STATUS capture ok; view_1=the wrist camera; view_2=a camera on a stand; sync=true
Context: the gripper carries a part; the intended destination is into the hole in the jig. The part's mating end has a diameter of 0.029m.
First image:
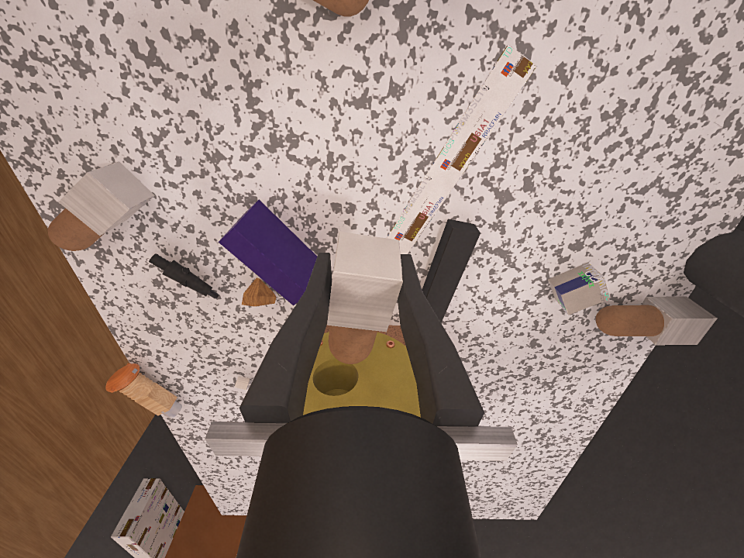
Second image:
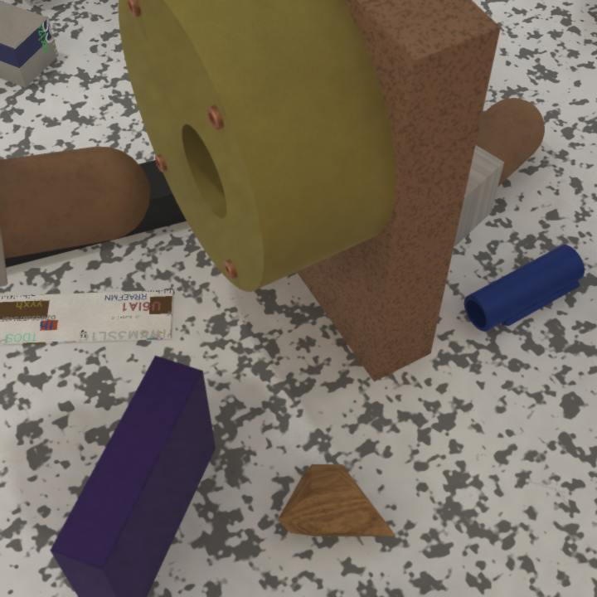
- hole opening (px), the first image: (335, 376)
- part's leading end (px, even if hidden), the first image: (348, 353)
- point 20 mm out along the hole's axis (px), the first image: (334, 355)
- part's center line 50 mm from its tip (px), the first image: (358, 303)
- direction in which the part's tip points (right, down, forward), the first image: [-0.15, 0.72, 0.67]
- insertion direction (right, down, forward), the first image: [-0.02, 0.84, 0.54]
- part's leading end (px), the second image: (147, 186)
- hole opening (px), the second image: (203, 172)
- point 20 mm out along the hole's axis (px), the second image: (144, 195)
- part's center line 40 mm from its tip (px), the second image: (17, 207)
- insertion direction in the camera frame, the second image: [0.87, -0.40, 0.28]
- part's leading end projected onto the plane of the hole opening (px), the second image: (193, 168)
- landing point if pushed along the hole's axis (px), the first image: (348, 369)

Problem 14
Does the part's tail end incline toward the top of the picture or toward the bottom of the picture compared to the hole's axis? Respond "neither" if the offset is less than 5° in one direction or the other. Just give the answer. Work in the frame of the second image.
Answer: up

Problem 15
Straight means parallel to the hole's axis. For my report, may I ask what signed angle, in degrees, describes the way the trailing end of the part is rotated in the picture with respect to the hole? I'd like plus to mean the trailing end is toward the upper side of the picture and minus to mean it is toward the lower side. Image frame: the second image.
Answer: +12°

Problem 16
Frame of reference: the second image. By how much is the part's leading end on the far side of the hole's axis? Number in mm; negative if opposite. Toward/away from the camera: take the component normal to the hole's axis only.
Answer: 10.3

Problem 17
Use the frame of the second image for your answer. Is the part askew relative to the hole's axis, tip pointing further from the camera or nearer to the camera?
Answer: further

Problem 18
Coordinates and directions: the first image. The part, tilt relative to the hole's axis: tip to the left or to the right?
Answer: left

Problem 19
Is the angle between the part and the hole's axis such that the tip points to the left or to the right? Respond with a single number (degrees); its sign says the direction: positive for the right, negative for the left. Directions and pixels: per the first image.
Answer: -7
